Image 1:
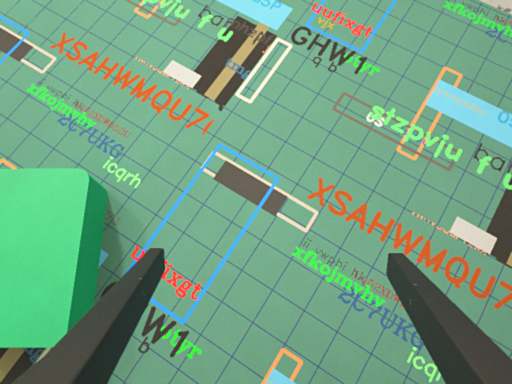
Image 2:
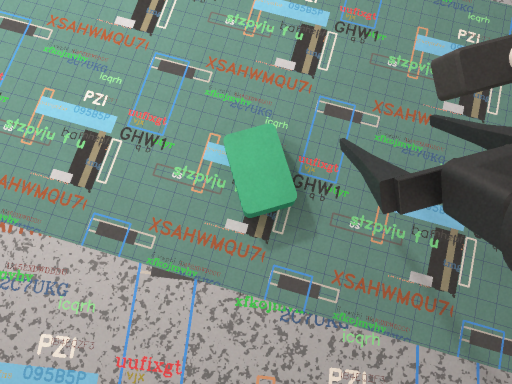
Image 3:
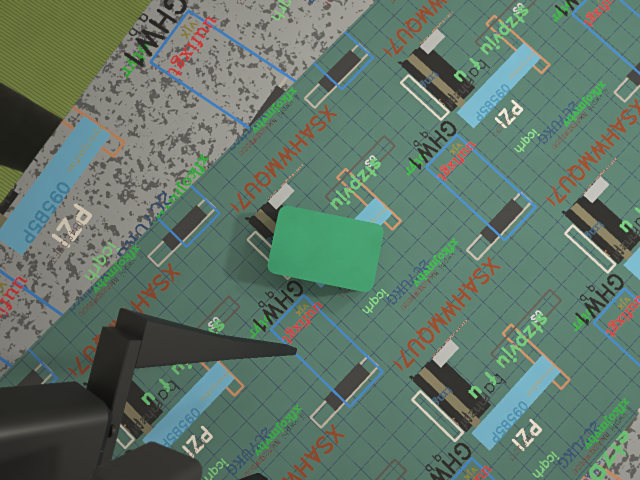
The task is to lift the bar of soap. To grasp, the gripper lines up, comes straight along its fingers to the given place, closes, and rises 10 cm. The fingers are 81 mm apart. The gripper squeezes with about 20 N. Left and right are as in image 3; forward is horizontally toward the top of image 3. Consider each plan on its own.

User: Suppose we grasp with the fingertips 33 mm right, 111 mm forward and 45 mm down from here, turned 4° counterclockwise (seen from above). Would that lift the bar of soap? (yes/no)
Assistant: yes

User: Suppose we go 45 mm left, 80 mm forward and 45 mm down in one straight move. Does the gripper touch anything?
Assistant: No.

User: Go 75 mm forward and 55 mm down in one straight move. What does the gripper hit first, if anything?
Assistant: The bar of soap

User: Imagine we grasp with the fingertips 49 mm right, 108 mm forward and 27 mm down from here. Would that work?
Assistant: No.

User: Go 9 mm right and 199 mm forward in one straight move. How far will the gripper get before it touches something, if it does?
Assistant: All the way

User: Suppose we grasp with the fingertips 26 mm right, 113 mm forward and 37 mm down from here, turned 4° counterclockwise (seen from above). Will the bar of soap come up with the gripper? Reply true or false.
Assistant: true

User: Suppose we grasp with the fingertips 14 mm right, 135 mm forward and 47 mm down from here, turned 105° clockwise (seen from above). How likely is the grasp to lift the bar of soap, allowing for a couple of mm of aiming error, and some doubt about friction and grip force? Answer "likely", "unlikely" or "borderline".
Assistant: unlikely

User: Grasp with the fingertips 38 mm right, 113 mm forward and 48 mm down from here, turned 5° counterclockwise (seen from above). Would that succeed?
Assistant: Yes.

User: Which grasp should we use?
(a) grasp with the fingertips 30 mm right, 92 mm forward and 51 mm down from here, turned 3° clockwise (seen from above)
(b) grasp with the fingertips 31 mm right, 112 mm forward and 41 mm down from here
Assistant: (b)

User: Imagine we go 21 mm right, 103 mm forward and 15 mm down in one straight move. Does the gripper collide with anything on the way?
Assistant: No.
